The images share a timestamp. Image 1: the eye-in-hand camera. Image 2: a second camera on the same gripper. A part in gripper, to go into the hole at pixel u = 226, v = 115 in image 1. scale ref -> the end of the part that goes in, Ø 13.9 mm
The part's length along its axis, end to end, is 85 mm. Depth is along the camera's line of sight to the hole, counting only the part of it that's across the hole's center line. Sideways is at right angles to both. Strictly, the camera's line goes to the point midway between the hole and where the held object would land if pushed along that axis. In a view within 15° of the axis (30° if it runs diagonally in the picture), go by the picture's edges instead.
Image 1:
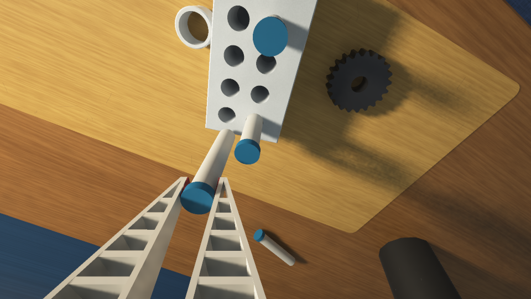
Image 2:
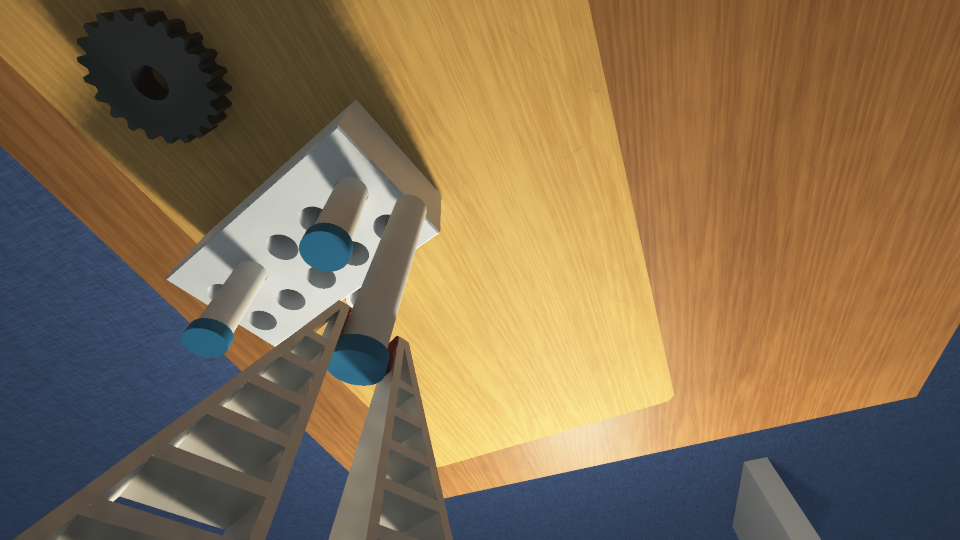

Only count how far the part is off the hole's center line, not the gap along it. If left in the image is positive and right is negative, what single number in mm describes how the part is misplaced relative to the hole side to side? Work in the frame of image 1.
-7.1 mm
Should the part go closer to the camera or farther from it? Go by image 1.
Closer
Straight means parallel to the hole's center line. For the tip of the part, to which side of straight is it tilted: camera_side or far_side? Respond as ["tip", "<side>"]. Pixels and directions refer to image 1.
["tip", "far_side"]
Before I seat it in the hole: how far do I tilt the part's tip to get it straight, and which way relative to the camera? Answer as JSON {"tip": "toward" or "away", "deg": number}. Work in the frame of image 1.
{"tip": "toward", "deg": 8}
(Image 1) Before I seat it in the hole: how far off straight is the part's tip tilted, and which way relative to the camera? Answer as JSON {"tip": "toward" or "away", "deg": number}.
{"tip": "away", "deg": 8}
